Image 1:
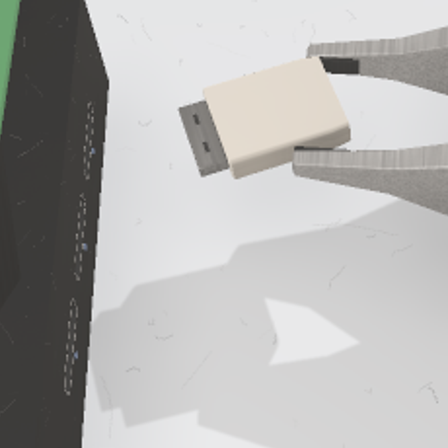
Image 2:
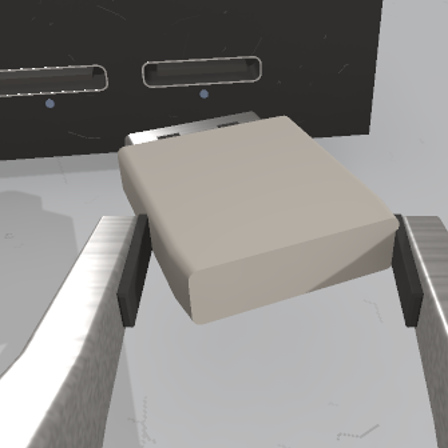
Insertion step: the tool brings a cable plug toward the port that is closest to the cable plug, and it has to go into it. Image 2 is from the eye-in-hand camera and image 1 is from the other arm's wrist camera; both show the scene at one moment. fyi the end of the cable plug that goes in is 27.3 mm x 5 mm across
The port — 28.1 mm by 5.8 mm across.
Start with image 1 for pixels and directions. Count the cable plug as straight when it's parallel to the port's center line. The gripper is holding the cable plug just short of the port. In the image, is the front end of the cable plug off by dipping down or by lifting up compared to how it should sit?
down
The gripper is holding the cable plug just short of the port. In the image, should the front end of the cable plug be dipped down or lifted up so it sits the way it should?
up
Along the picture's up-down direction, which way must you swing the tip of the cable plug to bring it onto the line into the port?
Upward
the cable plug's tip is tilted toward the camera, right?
yes
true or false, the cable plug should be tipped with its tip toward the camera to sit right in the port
false
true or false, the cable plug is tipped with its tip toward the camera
true
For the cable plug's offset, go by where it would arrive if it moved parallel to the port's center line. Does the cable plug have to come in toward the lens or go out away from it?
out
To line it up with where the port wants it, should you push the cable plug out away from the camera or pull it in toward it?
Push out
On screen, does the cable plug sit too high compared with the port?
No
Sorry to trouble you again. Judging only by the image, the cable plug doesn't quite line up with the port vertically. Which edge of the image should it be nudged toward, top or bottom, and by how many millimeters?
Top, 3 mm
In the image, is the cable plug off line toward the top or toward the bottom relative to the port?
Toward the bottom
